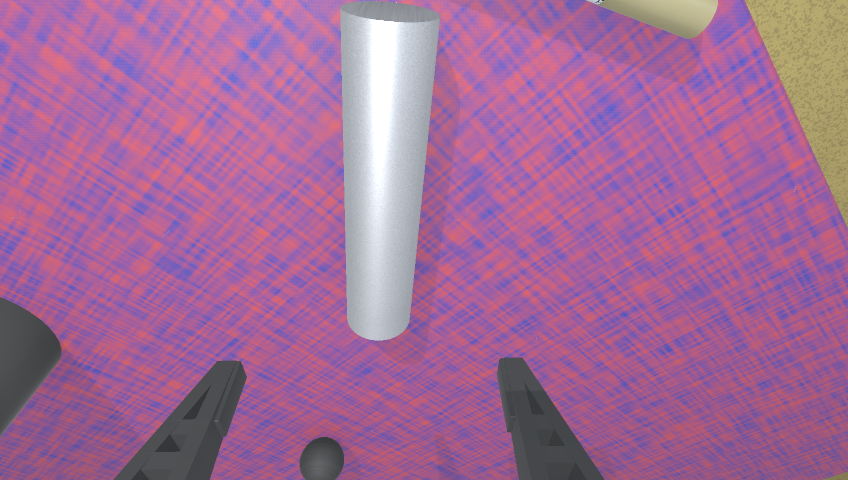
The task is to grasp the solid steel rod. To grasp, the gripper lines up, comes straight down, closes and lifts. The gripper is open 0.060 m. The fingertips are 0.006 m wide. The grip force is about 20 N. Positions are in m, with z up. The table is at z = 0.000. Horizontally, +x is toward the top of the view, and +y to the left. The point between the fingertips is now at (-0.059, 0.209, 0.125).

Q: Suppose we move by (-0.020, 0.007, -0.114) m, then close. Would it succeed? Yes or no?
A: Yes

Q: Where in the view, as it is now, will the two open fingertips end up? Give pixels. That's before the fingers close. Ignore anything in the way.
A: (312, 190) and (440, 190)

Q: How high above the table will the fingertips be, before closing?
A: 0.011 m
